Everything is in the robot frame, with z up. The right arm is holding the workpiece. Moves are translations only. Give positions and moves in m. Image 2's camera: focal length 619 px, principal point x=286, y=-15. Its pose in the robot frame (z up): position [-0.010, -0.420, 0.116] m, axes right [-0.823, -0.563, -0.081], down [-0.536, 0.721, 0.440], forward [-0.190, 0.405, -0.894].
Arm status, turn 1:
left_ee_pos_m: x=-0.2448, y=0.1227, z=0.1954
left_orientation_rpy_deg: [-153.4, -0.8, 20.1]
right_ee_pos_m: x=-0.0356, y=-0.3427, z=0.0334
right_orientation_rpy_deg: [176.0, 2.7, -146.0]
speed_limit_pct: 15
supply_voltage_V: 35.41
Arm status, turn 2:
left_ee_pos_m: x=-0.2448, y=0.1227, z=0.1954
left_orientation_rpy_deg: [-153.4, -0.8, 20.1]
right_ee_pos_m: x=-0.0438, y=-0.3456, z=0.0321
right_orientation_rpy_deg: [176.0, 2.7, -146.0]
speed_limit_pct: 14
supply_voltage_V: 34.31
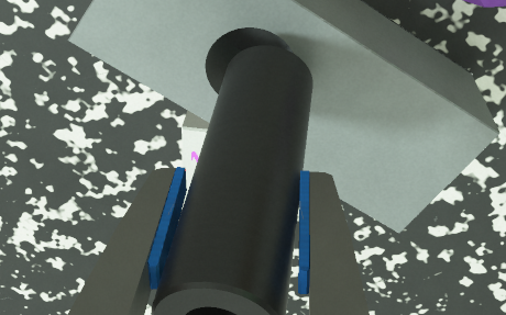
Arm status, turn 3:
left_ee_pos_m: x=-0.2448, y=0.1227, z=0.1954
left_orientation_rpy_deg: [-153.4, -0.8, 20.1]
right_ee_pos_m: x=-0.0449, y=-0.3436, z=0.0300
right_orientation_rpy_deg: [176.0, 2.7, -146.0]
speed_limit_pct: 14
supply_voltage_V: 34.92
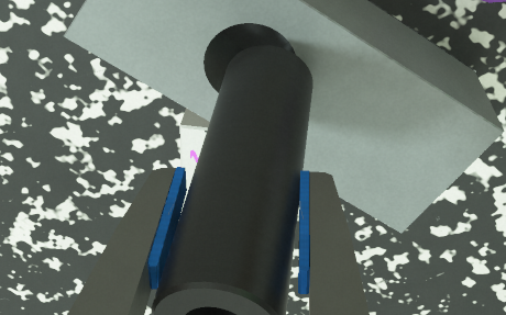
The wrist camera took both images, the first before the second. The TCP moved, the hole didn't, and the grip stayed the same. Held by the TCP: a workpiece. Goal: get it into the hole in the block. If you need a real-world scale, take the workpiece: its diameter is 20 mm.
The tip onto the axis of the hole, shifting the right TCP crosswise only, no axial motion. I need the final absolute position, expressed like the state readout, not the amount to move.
x=-0.0397, y=-0.3436, z=0.0300
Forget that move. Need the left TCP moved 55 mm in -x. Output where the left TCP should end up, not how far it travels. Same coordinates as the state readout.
x=-0.2998, y=0.1227, z=0.1954
